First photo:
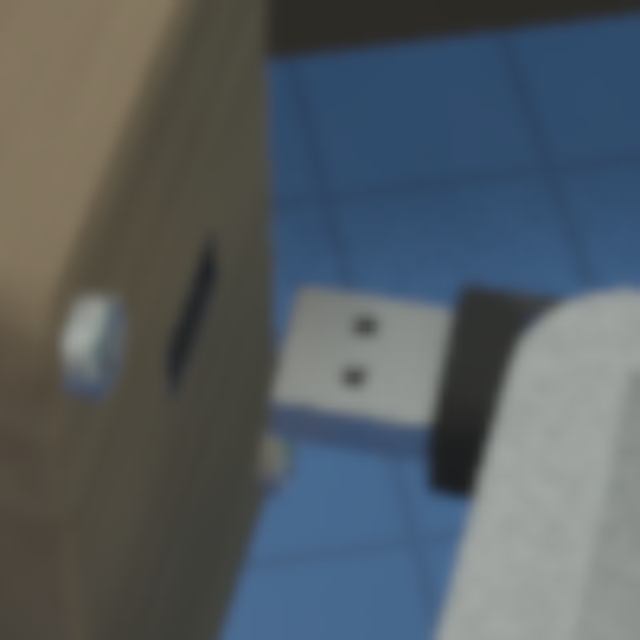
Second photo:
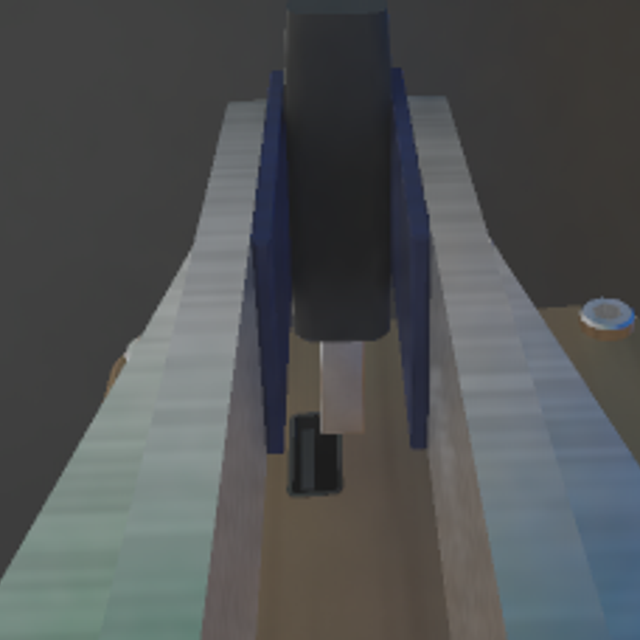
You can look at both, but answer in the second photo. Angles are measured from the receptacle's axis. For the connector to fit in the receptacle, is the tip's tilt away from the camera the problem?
No

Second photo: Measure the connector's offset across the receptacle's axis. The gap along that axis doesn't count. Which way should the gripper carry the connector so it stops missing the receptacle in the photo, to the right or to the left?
It should carry it to the left.

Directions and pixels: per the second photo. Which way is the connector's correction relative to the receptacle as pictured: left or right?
Left

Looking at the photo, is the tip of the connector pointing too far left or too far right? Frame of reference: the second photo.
It's pointing too far left.

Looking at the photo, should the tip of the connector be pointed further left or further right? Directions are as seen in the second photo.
It should be pointed further right.

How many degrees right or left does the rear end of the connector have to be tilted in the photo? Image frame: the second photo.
3.9° left.
